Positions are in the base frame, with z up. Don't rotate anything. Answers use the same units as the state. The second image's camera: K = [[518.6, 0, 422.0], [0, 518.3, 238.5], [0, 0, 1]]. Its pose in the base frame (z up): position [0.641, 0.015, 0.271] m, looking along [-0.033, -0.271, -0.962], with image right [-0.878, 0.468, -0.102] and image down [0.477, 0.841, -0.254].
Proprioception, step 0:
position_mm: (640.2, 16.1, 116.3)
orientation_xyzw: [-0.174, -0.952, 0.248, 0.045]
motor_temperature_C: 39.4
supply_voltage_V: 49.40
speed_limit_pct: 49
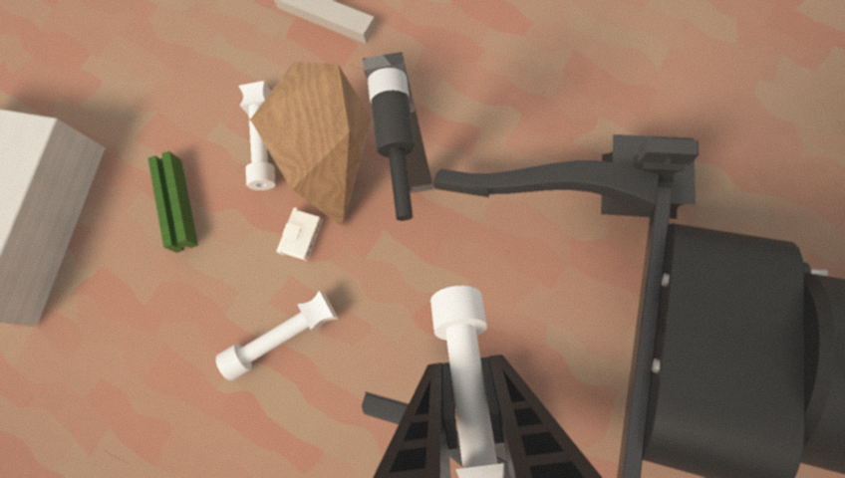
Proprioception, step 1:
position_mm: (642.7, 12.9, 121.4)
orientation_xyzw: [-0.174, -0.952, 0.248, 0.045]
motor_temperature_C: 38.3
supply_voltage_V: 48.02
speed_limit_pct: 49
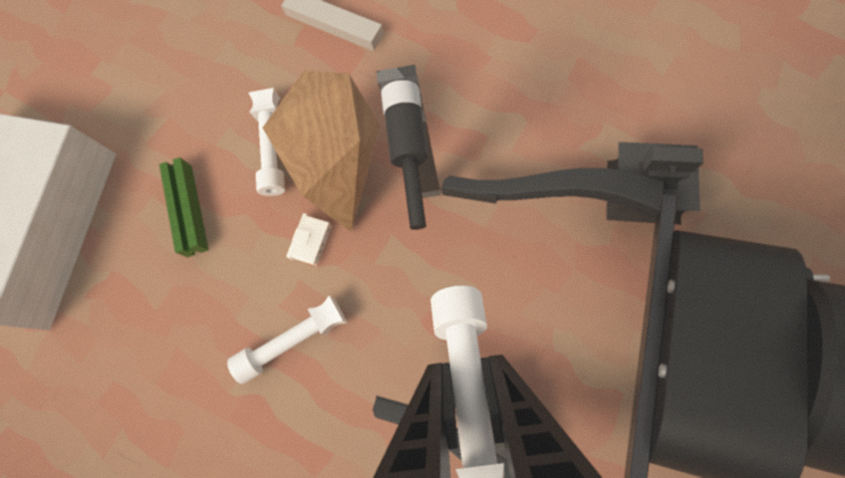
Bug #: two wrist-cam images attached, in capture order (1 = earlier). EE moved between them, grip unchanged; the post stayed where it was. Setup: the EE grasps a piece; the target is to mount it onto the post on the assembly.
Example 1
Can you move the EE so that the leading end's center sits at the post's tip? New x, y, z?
(642.2, -13.4, 116.3)
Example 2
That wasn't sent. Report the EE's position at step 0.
(640.2, 16.1, 116.3)
